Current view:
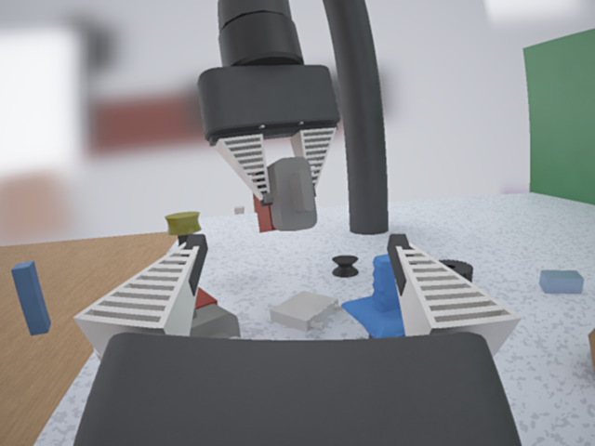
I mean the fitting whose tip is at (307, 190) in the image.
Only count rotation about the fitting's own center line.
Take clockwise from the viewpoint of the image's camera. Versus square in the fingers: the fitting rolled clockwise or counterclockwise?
Clockwise
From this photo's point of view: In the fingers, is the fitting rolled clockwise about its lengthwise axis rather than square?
Yes
